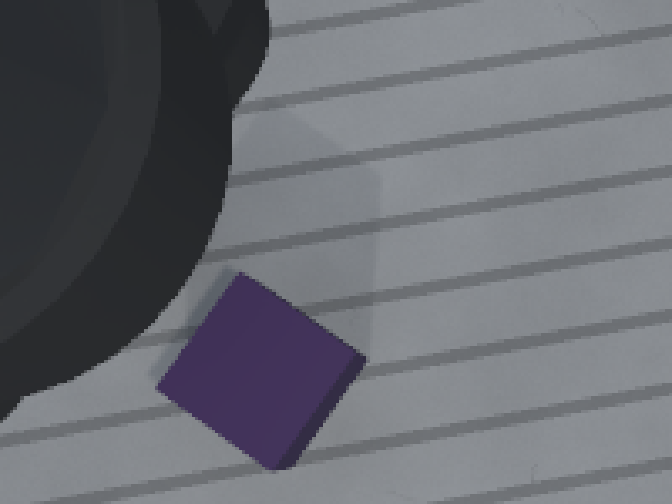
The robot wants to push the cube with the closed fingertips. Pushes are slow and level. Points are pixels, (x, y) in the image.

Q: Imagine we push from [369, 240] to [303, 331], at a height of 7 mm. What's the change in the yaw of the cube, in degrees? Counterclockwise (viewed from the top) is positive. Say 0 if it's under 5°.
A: 0
